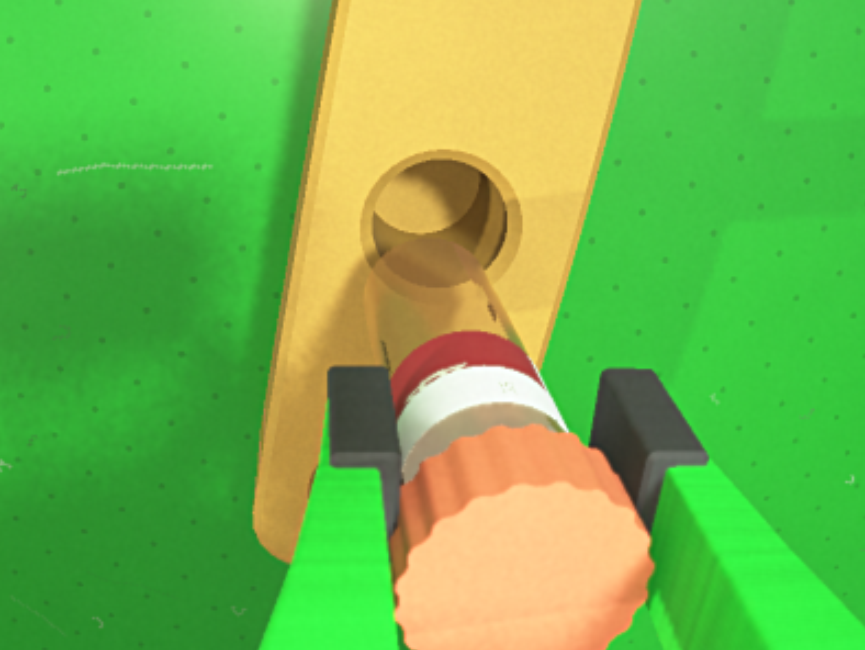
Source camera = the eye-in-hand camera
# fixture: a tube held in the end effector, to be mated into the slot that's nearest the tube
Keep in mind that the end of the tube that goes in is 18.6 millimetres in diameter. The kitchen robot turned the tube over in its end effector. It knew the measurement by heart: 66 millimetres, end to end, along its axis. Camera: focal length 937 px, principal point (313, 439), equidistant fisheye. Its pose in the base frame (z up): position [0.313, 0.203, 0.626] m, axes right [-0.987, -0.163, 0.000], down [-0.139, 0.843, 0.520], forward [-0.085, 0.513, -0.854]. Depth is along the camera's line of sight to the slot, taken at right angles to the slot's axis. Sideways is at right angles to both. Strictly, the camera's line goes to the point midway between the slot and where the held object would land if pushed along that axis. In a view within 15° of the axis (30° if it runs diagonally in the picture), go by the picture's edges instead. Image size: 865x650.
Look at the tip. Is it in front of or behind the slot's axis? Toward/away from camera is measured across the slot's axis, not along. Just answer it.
Behind
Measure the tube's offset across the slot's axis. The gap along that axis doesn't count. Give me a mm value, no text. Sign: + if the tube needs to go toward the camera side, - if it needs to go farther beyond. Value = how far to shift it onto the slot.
5.2
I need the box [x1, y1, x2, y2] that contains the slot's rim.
[372, 162, 509, 292]
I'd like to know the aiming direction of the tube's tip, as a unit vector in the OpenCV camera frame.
[-0.03, -0.52, 0.85]
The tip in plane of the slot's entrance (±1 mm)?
No
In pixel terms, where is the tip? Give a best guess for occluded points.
(425, 295)
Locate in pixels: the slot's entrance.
(441, 229)
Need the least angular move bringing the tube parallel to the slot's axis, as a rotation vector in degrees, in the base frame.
[0, 2, 0]
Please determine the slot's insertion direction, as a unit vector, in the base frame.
[0.00, 0.00, -1.00]
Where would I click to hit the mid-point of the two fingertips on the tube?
(489, 435)
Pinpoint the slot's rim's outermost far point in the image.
(461, 289)
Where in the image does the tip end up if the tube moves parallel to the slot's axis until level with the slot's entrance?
(418, 269)
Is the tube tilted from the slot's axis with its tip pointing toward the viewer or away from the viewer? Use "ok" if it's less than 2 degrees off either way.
ok
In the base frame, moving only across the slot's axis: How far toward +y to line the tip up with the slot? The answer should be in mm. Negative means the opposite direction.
-7.3
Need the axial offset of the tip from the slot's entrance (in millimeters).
10.6 mm
